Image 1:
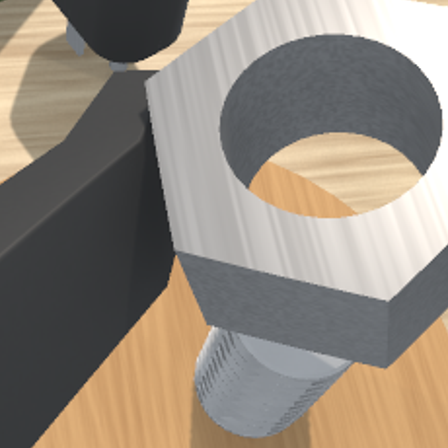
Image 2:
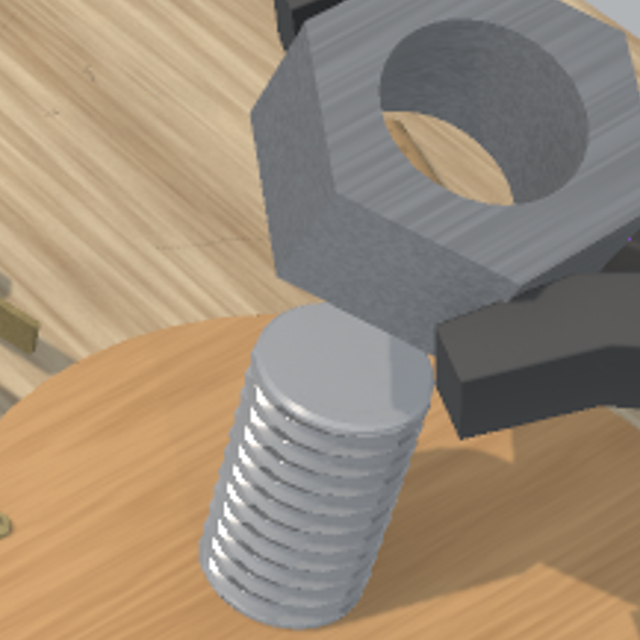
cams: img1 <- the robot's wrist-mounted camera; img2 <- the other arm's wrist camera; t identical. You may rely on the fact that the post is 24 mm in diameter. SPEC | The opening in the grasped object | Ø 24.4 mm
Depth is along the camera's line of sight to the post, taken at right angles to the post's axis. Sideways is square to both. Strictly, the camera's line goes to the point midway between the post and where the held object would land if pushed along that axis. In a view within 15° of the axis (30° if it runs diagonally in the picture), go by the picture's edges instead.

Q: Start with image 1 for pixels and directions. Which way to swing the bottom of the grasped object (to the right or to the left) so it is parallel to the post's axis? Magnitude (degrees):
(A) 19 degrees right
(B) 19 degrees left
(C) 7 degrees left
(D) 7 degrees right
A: B

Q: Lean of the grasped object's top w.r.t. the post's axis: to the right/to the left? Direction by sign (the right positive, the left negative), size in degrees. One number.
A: -19

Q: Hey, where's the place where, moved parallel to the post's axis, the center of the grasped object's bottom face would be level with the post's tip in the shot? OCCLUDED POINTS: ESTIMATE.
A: [279, 303]

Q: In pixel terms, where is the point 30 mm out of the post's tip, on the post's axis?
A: [360, 226]

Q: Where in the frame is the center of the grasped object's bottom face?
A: [337, 211]

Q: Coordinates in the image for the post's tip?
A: [303, 309]

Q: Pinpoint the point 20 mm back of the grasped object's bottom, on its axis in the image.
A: [330, 121]

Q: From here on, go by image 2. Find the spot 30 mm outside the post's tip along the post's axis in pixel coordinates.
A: [399, 191]

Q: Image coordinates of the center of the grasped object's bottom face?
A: [416, 198]

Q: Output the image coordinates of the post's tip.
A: [345, 362]

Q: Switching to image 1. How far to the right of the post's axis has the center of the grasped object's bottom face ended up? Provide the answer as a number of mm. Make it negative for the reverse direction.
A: -4

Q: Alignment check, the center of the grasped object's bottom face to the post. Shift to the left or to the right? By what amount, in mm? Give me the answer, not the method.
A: Right, 4 mm

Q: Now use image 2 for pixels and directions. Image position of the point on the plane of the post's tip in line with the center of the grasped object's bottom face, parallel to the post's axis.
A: [357, 383]

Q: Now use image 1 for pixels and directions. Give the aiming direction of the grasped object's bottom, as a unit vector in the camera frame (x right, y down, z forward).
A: [0.00, 0.55, 0.83]

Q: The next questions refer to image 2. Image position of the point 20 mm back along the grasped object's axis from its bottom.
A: [482, 112]
